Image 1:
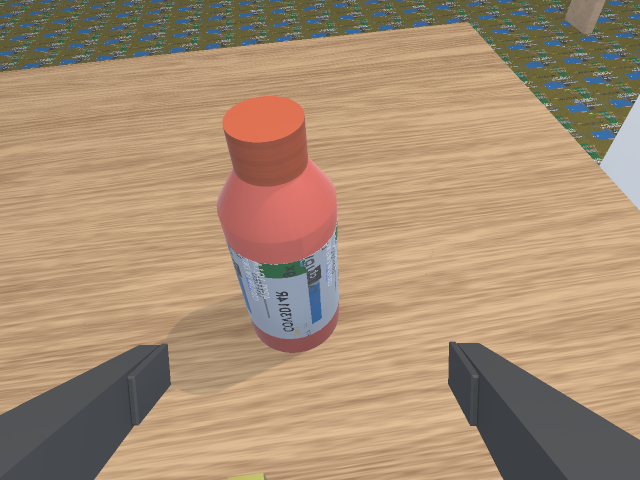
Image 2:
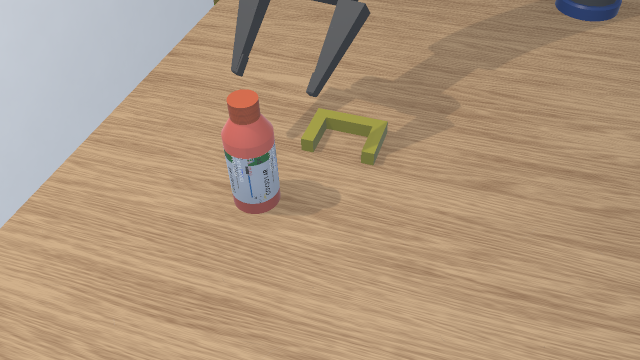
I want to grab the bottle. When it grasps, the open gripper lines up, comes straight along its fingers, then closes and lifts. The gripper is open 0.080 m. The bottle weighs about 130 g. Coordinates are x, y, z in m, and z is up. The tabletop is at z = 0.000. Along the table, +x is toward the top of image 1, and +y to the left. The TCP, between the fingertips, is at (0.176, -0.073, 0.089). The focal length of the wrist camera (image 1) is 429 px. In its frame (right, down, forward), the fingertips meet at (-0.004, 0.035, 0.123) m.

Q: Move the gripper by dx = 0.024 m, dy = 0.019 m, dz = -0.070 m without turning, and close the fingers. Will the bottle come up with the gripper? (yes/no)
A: no

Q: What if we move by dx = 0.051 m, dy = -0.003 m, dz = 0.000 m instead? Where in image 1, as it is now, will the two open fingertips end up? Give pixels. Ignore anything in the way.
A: (210, 234) and (429, 230)

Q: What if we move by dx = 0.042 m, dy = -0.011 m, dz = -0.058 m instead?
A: (253, 333) and (430, 332)

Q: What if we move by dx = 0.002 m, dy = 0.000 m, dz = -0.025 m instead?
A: (193, 392) and (433, 391)

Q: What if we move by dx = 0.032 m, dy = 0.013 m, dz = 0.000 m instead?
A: (153, 277) and (389, 274)

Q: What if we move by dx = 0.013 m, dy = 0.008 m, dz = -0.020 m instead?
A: (174, 354) and (406, 353)

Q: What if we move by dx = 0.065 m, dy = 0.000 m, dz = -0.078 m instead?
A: (243, 313) and (396, 311)

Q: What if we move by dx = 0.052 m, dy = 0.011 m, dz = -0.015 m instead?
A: (185, 258) and (387, 255)

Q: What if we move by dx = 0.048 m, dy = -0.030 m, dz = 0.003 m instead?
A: (281, 232) and (509, 228)
